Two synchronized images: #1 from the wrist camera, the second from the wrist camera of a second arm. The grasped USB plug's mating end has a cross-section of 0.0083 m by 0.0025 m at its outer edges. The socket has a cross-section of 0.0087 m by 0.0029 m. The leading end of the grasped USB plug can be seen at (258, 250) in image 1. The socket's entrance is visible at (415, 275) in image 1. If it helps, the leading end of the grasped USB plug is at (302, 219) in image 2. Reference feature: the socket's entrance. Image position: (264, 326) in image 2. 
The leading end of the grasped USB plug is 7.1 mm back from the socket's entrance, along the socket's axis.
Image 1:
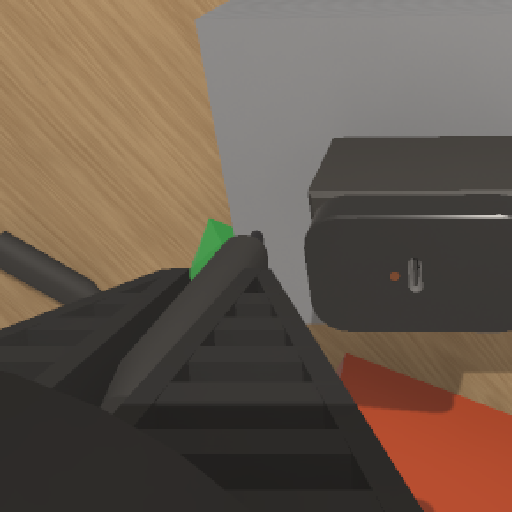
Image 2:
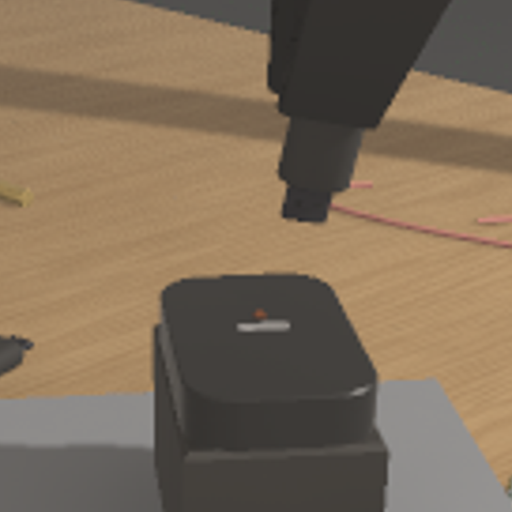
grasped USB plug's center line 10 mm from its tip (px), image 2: (316, 166)
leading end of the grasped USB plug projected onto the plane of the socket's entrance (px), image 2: (301, 257)
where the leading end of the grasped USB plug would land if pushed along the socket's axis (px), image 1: (269, 229)
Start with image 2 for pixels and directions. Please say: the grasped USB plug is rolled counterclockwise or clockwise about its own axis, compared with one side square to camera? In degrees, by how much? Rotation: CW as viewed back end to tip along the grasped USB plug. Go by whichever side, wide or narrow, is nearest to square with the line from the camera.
Can't tell exactly from this view: probably between 11° clockwise and 26° counterclockwise. I'd look again from closer, or from another side.
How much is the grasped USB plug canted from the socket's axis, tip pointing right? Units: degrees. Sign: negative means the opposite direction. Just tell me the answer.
-11
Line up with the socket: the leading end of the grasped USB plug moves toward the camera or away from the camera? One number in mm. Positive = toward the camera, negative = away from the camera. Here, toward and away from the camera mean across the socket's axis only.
+30.8
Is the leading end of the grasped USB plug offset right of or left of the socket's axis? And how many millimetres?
5.8 mm right
